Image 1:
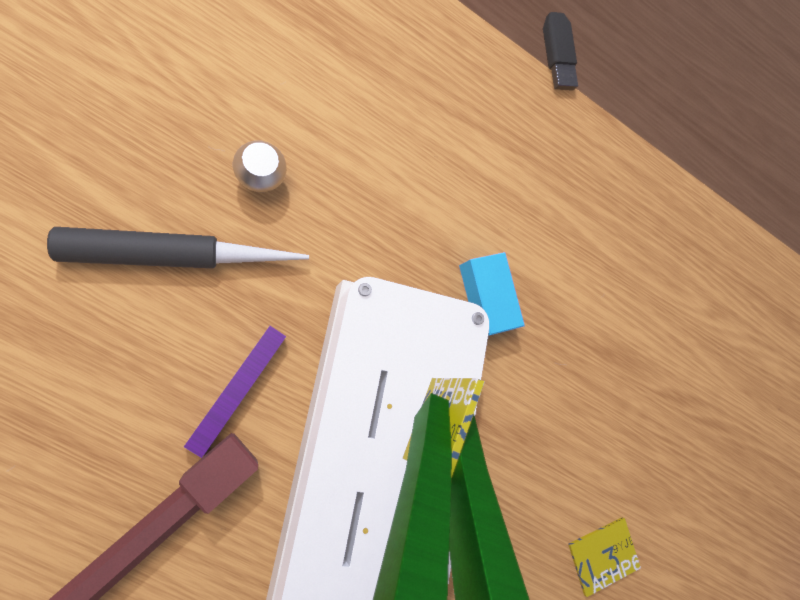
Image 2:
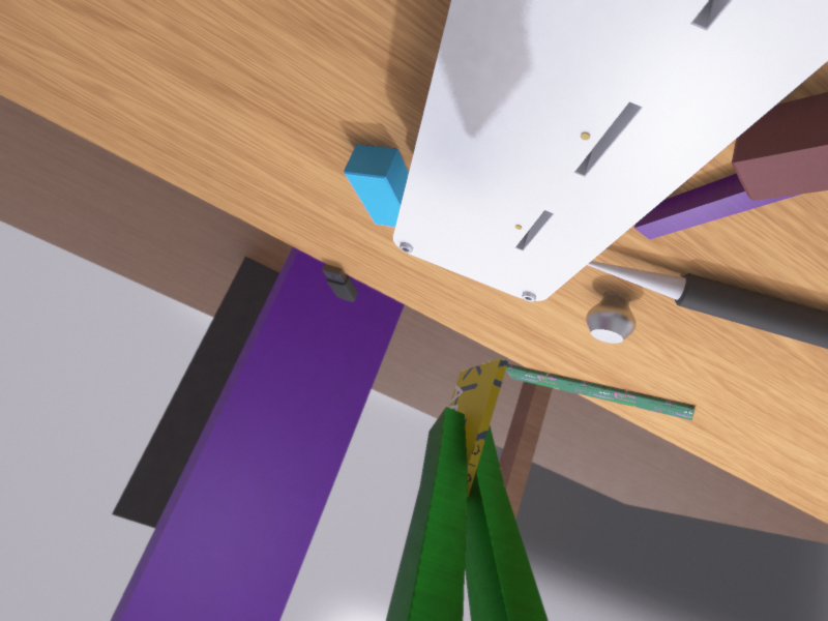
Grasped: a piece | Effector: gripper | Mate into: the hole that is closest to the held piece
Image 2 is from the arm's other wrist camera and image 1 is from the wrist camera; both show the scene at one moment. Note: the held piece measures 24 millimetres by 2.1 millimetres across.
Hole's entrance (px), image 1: (378, 404)
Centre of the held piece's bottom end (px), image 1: (420, 418)
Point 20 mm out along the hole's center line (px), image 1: (393, 406)
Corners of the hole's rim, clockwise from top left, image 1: (381, 370), (388, 371), (374, 438), (368, 437)
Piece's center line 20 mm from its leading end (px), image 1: (445, 424)
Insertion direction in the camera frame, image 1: [-0.29, 0.14, 0.95]
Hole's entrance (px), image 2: (532, 232)
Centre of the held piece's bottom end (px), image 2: (482, 366)
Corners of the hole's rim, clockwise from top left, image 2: (544, 210), (553, 213), (522, 250), (515, 247)
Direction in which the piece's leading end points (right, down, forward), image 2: [0.33, -0.88, 0.33]
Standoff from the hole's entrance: 42.5 mm
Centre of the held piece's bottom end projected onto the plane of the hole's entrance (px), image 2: (528, 226)
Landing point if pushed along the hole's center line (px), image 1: (382, 410)
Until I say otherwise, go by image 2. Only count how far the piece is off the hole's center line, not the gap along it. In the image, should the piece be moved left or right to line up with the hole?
Right
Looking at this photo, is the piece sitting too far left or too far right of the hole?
It's sitting too far left.
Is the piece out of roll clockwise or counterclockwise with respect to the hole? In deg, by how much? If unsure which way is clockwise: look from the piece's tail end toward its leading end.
11 deg clockwise
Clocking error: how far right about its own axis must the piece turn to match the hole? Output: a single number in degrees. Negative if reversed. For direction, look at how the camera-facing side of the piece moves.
-11
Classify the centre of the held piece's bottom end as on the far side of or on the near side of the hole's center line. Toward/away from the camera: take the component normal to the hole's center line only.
Near side
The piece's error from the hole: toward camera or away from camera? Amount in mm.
Toward camera, 2.3 mm.
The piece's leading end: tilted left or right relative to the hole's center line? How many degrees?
1 deg left
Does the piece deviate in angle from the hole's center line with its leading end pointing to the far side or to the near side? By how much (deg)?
0 deg
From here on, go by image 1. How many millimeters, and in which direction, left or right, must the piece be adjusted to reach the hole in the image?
1.6 mm, left
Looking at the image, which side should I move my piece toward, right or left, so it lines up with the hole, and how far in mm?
Left, 1.6 mm
